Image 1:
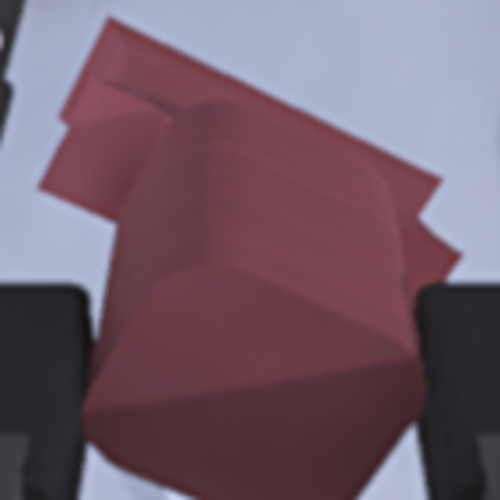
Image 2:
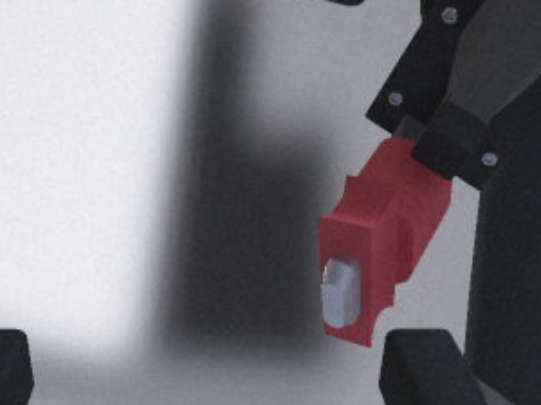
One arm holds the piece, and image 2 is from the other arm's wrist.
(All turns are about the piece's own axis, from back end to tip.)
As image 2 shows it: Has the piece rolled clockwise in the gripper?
no
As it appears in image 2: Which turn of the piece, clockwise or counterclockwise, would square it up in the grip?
clockwise
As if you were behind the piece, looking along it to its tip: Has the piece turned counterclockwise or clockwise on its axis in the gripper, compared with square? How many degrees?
clockwise, 27.7°
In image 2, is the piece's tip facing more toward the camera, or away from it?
toward
